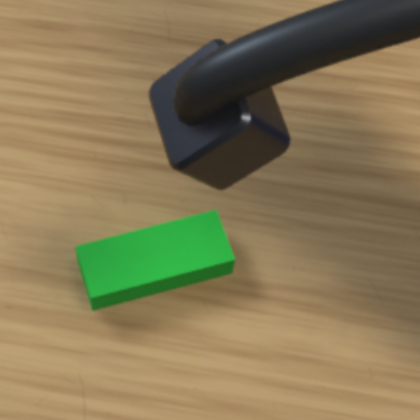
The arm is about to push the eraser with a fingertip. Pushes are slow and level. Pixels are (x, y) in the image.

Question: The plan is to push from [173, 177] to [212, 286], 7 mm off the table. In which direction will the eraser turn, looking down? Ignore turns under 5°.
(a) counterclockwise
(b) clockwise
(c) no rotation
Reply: b
